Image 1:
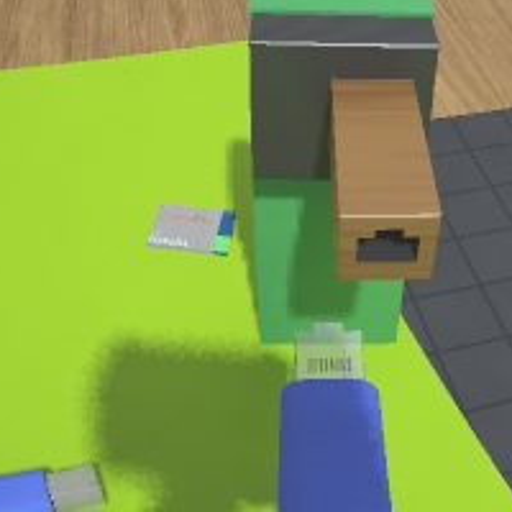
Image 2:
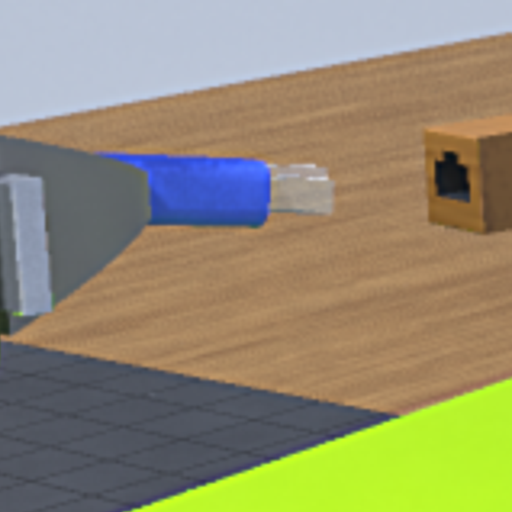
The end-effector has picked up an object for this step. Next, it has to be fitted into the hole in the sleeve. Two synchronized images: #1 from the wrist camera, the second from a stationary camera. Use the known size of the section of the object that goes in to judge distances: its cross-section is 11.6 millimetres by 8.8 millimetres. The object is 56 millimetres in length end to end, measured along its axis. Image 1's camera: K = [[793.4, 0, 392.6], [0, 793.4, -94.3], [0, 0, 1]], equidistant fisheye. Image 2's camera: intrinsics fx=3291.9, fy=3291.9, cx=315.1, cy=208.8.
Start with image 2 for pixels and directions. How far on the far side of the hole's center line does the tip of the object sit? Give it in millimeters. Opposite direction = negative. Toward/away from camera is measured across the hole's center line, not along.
+12.4

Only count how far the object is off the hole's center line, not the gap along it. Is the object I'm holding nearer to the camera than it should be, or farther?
It's farther than it should be.

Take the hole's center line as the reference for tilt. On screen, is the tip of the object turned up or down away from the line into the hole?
down

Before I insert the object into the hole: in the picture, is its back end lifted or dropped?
Lifted
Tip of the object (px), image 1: (328, 343)
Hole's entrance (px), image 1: (387, 250)
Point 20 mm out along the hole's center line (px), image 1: (397, 327)
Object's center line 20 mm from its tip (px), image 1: (331, 425)
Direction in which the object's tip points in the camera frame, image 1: [-0.09, -0.20, 0.98]
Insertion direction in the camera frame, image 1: [-0.10, -0.37, 0.93]
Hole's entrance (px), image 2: (452, 181)
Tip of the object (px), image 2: (319, 195)
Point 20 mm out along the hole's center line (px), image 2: (365, 195)
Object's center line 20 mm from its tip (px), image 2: (229, 192)
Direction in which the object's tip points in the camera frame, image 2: [0.87, 0.03, 0.50]
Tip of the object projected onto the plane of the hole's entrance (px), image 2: (418, 178)
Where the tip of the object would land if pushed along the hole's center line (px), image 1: (324, 253)
